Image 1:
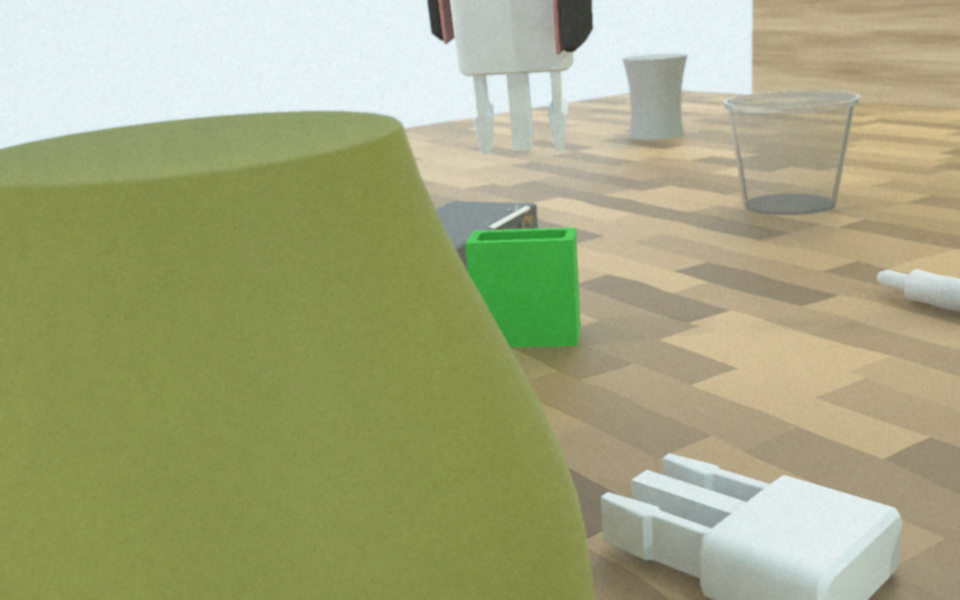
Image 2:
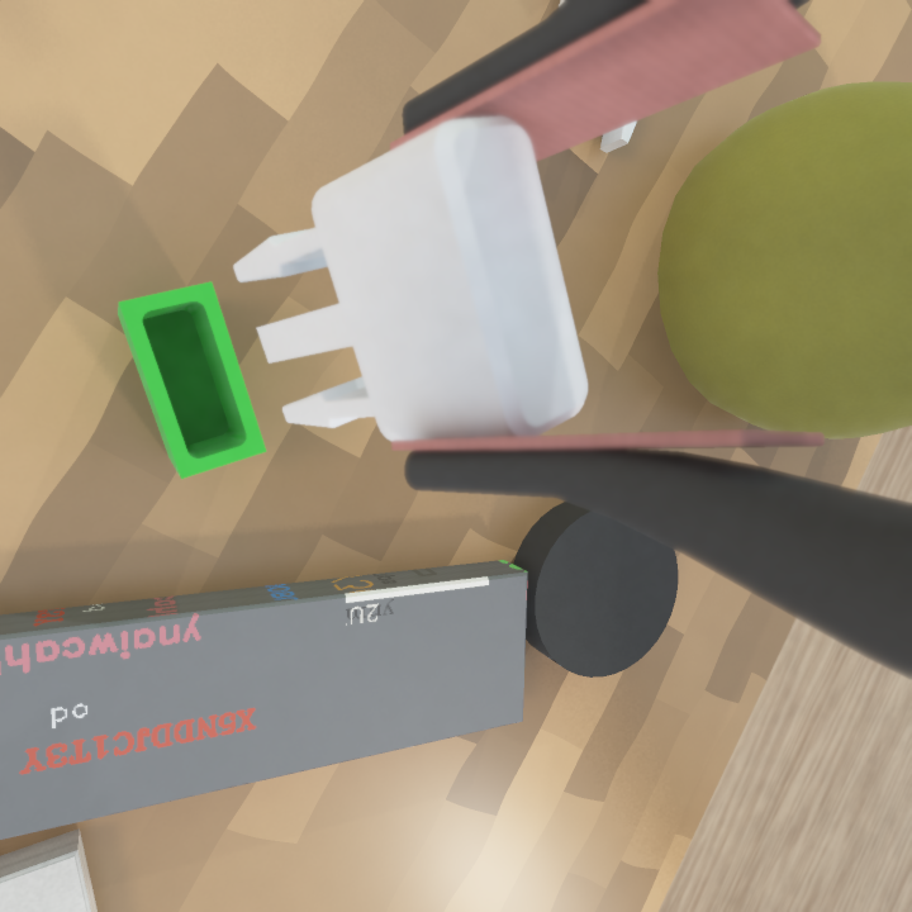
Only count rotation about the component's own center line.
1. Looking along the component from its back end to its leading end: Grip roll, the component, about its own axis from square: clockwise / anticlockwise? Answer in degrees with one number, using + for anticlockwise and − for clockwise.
21
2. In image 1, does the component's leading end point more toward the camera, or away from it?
Away
